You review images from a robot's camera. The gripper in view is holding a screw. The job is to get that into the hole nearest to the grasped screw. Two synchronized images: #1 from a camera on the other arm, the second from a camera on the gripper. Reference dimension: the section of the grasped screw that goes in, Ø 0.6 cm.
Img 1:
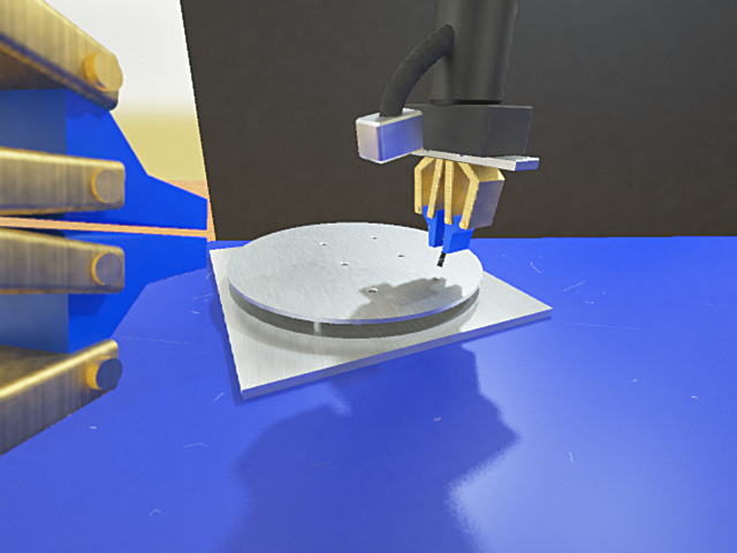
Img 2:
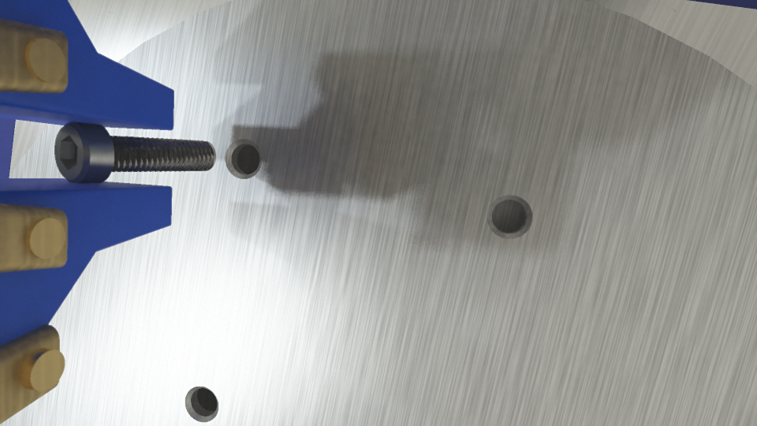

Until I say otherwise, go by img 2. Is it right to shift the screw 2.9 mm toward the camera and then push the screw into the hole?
Not yet. Swing the screw's tail end 2° up in the image and 19° toward the camera, pivoting on its leading end. Then make that move, and slide it straight in.
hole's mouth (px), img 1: x=435, y=278
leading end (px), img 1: x=439, y=266
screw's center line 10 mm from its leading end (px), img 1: x=443, y=254
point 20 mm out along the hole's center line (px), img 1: x=437, y=255
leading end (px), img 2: x=206, y=156
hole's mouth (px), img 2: x=243, y=159
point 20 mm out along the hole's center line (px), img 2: x=189, y=155
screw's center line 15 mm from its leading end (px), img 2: x=134, y=154
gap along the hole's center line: 9.7 mm
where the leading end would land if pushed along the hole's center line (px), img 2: x=231, y=157
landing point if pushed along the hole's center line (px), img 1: x=438, y=277

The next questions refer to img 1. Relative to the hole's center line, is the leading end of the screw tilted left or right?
left

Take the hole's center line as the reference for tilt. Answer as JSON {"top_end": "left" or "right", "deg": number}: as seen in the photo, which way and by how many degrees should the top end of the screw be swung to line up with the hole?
{"top_end": "left", "deg": 12}
